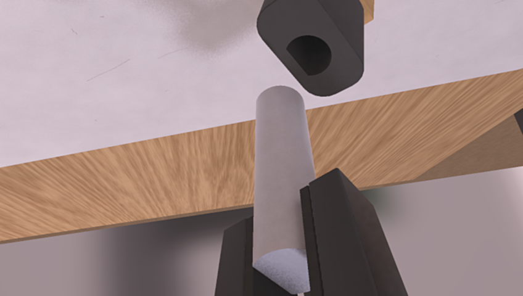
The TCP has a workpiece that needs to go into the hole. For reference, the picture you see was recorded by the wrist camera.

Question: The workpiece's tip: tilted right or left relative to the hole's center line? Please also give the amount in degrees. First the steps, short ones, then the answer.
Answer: Tip at [279, 107]
50 mm back along its center line: [287, 223]
If it were straight, that would be at [250, 236]
The difference has a component of 33.6 px right
At about 4.17 px/mm, that's 33.6 / 4.17 = 8.1 mm
Its back end leans asin(8.1 / 50) = 9° that way, so its tip points left
Answer: Left, 9 degrees
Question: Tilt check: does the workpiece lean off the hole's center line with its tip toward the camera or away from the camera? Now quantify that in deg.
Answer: Away, 8 degrees
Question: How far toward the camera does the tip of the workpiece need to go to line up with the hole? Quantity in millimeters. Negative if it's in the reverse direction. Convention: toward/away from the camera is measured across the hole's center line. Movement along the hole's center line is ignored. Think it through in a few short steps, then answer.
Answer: Tip at [279, 107], hole at [308, 56]
Gap along the axis ≈ 23.2 mm
Pushed straight in, it lands at [288, 67]
Its miss has a component of 14.6 px away from the camera
Scale that way ≈ 2.33 px/mm
Offset = 14.6 / 2.33 = 6.3 mm
Answer: 6.3
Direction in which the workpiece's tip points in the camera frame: [0.00, -0.63, 0.78]
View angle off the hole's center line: 33 degrees
